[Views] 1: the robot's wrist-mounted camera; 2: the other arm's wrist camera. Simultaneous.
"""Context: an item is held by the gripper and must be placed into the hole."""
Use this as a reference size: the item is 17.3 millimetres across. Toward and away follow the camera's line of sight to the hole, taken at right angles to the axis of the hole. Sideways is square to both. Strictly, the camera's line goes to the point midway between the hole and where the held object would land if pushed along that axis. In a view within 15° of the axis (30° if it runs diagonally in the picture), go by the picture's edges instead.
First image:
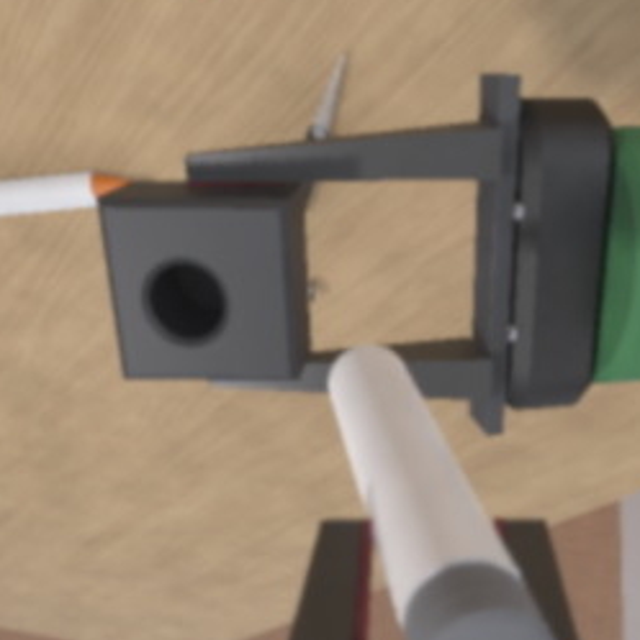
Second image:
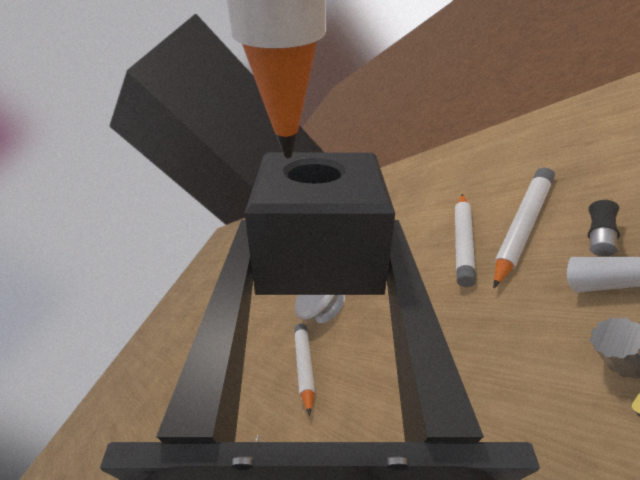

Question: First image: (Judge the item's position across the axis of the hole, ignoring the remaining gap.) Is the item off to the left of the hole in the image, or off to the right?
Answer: It's off to the right.
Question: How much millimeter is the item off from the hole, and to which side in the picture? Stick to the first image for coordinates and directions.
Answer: 41 mm to the right
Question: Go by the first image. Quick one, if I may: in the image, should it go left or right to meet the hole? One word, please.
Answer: left
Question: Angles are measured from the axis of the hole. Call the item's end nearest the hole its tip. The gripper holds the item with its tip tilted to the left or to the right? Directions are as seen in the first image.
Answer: The tip is tilted to the left.
